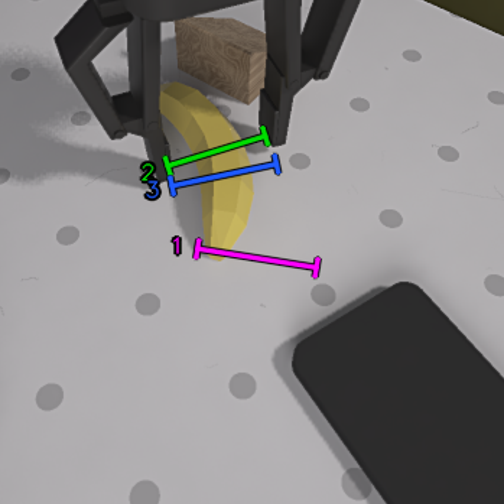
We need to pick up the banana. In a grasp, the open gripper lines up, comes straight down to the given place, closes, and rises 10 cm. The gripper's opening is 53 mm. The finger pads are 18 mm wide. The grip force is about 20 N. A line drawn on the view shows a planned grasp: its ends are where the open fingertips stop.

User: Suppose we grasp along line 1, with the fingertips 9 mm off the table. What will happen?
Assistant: A finger catches its edge, and pushes it aside.
